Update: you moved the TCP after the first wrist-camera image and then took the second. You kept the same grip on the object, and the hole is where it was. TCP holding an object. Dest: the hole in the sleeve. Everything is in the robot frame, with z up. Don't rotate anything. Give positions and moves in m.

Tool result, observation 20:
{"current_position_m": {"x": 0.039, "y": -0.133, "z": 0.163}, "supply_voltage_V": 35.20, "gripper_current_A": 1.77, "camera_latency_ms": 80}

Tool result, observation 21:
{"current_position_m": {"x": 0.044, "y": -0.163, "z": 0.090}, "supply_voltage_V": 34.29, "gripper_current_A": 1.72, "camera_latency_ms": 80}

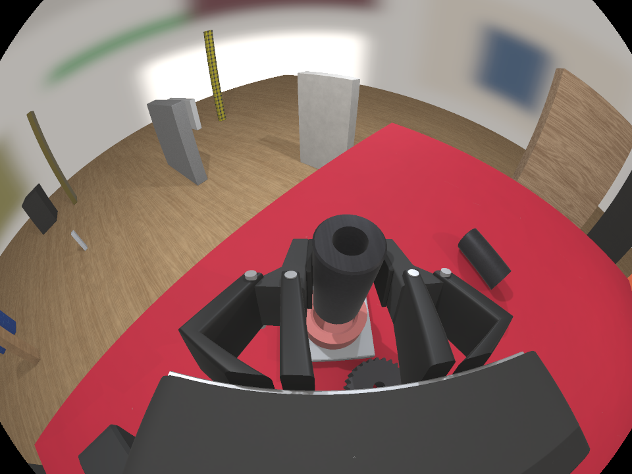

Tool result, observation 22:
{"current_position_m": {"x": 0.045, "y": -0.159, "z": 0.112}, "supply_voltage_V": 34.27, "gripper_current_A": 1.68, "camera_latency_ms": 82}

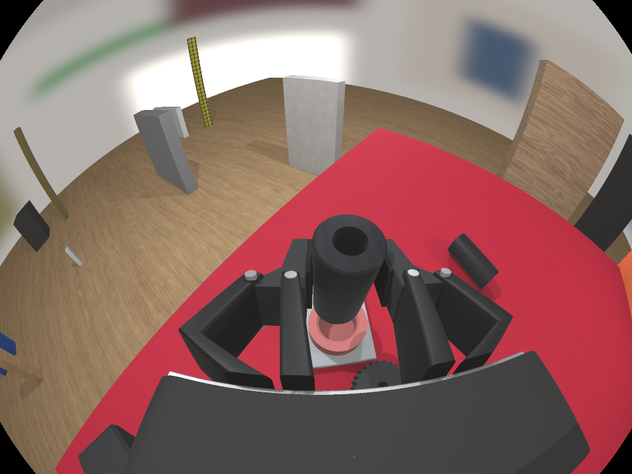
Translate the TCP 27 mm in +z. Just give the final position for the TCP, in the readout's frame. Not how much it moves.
{"x": 0.045, "y": -0.159, "z": 0.139}
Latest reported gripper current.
1.68 A
